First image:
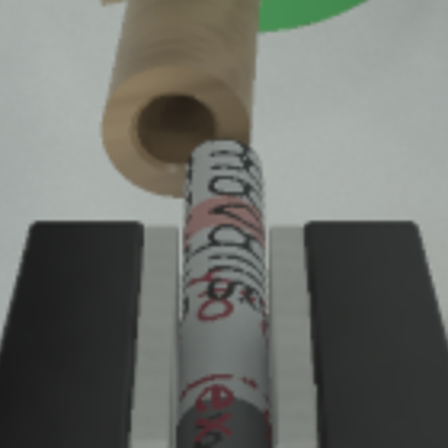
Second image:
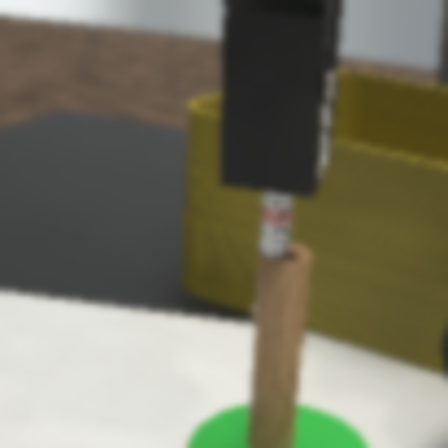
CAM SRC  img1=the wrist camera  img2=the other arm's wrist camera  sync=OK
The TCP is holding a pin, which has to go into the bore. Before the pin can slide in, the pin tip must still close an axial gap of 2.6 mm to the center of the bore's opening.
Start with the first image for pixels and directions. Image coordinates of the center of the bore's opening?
[176, 132]
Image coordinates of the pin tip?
[224, 172]
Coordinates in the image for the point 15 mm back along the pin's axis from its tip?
[224, 294]
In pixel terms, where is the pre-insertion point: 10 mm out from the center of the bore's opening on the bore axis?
[166, 206]
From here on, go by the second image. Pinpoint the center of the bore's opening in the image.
[285, 253]
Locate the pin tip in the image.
[275, 249]
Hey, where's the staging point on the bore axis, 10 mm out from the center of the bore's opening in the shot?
[288, 213]
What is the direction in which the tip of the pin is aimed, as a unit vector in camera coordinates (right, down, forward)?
[-0.06, 0.88, 0.47]
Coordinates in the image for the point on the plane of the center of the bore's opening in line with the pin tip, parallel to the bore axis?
[274, 260]
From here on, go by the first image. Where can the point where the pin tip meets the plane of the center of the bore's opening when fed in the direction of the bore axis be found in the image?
[225, 154]
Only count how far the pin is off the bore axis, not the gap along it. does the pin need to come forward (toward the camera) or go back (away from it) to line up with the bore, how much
forward, 1 mm
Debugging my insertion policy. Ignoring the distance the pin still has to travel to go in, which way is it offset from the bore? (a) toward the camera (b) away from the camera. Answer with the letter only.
b
